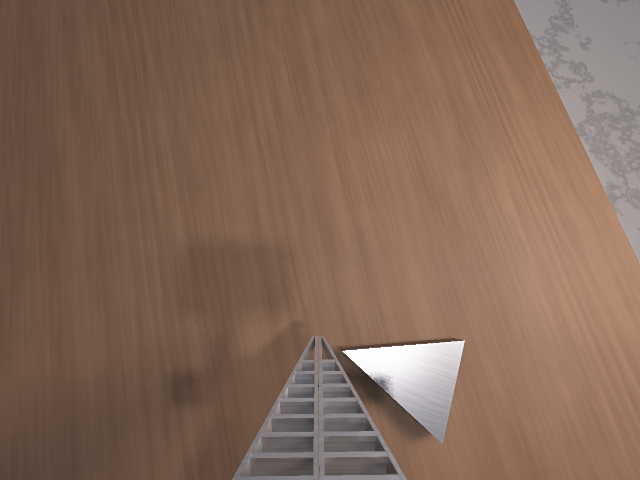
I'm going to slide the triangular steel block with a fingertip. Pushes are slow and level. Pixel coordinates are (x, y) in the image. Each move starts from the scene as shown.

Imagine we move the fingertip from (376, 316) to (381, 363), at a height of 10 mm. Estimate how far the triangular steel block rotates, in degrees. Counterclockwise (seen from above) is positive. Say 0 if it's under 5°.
22

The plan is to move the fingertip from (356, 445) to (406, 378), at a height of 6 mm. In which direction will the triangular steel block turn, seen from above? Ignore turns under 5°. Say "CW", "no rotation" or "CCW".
no rotation

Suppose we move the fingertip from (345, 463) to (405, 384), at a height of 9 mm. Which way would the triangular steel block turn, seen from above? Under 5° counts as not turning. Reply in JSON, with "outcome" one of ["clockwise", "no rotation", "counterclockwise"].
{"outcome": "no rotation"}

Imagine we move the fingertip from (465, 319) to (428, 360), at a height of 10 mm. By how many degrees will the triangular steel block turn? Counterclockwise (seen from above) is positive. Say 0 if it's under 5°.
-17

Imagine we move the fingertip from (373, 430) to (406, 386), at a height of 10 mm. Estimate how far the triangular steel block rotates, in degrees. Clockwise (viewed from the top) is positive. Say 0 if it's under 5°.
0

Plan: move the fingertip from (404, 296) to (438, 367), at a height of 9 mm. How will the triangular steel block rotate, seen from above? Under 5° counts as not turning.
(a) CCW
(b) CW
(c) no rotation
b

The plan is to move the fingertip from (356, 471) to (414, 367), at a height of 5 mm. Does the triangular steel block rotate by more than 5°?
No
